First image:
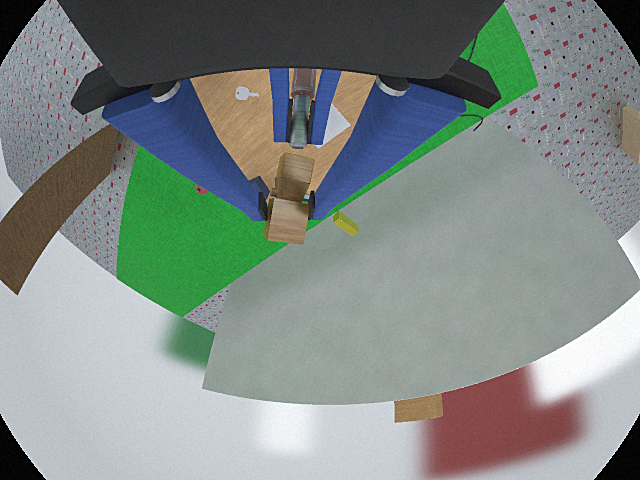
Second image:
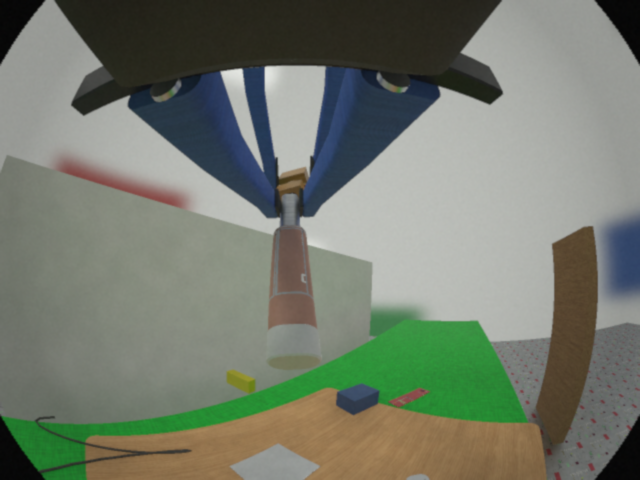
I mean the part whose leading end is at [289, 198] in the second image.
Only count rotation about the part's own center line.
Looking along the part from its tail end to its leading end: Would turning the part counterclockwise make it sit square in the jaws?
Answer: Yes
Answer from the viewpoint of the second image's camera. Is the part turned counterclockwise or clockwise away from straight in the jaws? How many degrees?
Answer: Counterclockwise, 14°
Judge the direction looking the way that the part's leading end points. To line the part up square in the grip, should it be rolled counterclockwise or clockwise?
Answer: Counterclockwise
